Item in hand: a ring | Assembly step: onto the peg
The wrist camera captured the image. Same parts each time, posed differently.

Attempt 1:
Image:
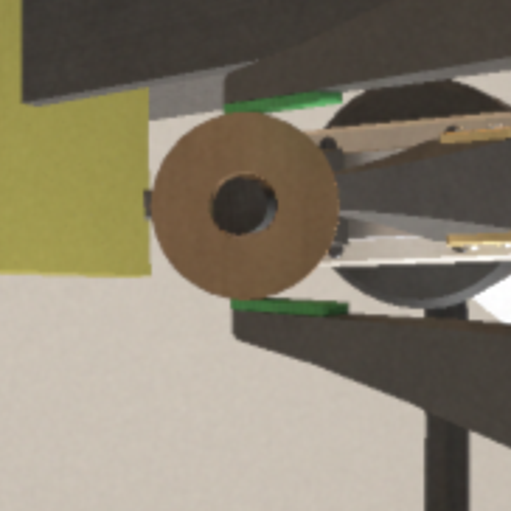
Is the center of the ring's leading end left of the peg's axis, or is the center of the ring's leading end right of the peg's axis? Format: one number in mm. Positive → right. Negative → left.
2.4

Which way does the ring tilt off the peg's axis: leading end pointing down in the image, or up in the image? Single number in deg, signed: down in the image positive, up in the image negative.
3

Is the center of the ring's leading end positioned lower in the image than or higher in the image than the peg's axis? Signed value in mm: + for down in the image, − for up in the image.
0.1

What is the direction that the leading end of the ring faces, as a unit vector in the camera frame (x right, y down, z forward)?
[0.20, 0.05, 0.98]

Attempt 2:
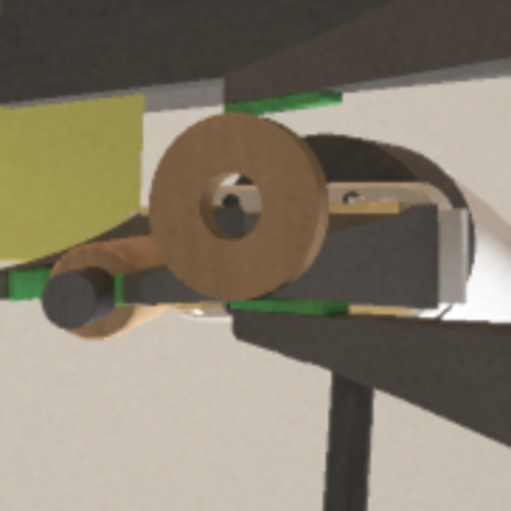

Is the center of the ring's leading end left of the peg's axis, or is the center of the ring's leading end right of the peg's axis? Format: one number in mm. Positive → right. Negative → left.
28.7

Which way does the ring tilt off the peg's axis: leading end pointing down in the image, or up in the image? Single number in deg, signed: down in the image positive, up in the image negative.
1

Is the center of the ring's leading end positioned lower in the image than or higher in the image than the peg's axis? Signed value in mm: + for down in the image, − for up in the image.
-15.2

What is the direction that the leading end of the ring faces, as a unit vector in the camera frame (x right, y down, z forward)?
[0.51, 0.01, 0.86]

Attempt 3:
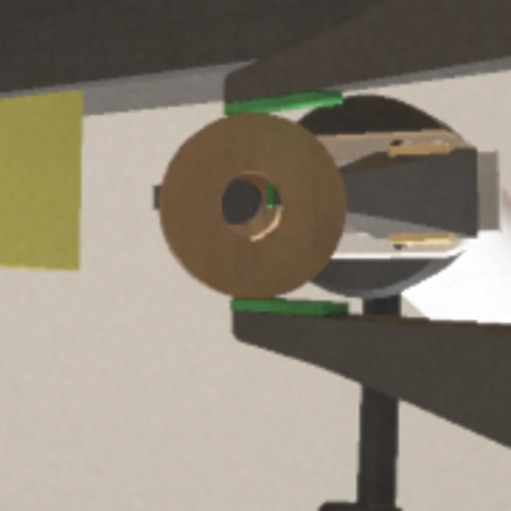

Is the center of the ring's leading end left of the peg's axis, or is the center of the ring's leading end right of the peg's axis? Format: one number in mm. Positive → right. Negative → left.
5.0

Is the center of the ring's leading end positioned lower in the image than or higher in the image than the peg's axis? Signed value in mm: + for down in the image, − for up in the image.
1.0

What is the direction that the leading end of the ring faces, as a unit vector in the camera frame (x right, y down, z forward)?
[-0.11, 0.06, 0.99]

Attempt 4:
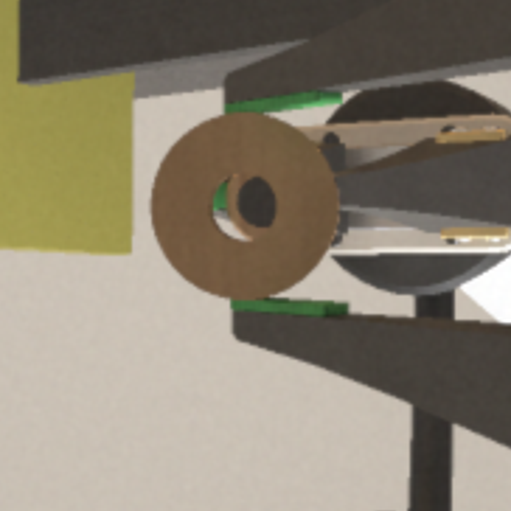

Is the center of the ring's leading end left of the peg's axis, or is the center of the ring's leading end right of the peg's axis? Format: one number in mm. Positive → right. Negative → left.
0.0

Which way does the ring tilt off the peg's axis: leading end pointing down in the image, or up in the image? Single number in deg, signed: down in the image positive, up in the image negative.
1

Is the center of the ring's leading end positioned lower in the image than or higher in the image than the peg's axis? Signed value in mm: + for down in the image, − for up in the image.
0.3

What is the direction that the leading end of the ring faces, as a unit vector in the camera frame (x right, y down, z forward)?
[0.22, -0.01, 0.98]

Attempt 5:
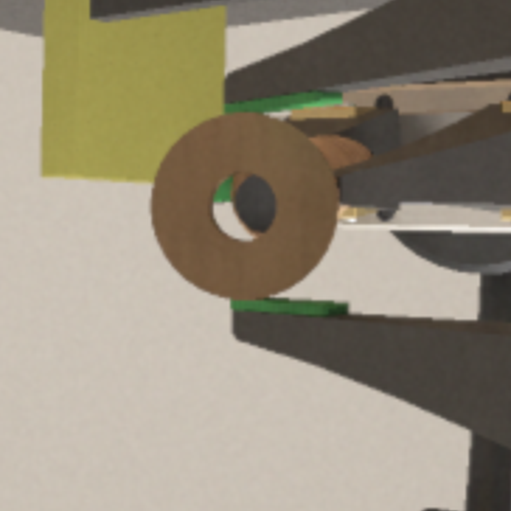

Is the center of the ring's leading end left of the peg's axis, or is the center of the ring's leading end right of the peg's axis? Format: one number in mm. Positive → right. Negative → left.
-2.6

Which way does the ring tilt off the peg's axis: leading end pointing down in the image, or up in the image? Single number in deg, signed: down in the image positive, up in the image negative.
5

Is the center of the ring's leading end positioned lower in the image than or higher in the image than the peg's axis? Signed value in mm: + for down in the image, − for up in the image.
0.5

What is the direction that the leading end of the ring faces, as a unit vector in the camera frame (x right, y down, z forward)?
[0.22, -0.01, 0.98]
